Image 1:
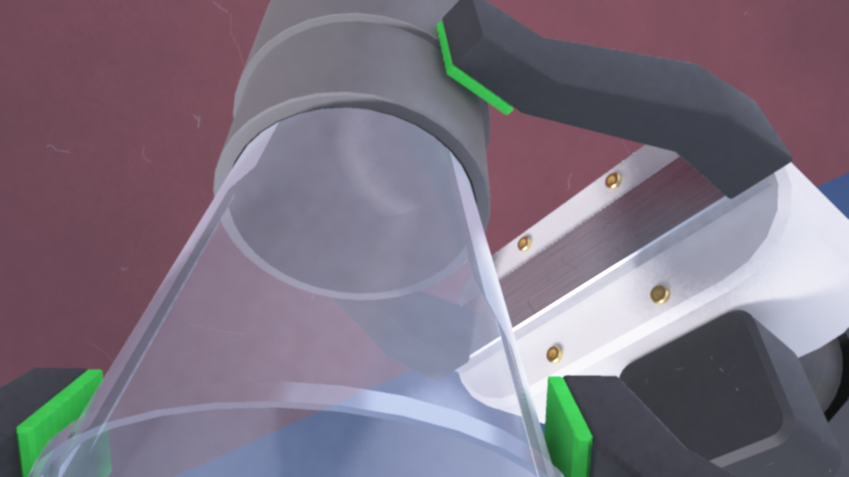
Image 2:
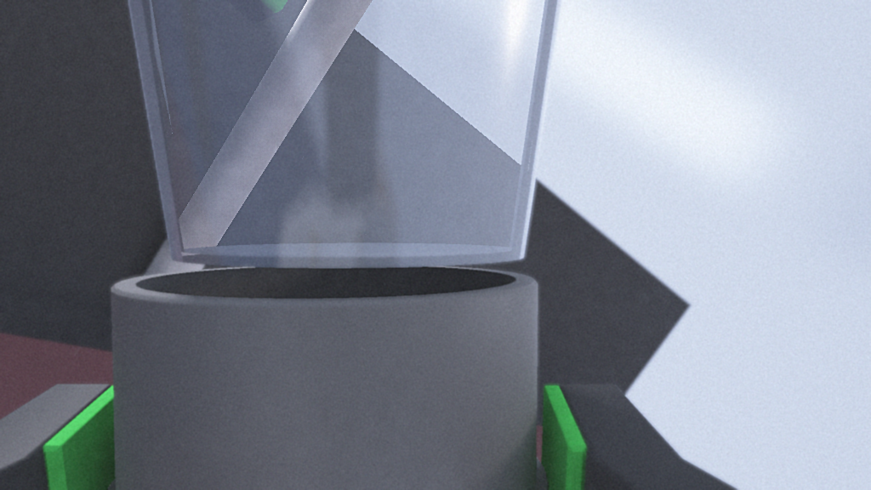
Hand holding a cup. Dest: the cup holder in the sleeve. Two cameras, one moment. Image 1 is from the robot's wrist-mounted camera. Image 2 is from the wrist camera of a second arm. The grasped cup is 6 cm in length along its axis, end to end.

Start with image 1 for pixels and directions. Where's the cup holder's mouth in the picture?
(353, 212)
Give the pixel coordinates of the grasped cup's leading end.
(352, 211)
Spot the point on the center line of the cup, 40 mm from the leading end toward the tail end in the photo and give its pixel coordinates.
(329, 400)
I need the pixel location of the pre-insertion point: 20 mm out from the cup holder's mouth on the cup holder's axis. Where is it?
(343, 292)
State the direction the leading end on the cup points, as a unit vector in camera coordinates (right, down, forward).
[0.01, -0.71, 0.71]
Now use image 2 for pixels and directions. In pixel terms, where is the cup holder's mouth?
(333, 277)
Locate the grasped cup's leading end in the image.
(352, 256)
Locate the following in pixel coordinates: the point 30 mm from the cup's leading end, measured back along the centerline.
(351, 22)
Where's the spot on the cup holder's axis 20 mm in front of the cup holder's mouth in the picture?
(332, 120)
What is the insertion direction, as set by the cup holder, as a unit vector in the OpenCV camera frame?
[0.00, 1.00, 0.05]
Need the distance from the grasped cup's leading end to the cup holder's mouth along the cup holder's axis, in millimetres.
2.7 mm
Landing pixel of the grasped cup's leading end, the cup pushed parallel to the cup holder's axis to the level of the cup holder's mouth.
(353, 276)
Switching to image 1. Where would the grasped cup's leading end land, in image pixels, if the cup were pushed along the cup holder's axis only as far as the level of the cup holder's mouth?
(354, 201)
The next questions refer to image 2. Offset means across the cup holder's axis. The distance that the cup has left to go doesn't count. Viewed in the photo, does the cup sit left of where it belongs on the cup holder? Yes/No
No
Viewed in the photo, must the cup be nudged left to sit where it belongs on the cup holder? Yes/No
Yes
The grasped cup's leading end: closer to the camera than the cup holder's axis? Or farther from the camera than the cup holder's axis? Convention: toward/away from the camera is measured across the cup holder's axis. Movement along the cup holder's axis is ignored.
Farther
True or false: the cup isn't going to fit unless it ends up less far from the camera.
True
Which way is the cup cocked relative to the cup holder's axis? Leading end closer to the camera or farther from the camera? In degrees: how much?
0 deg
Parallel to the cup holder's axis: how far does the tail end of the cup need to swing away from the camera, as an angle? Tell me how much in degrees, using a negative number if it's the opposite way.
0
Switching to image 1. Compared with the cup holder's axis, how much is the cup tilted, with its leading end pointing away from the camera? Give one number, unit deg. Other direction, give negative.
0
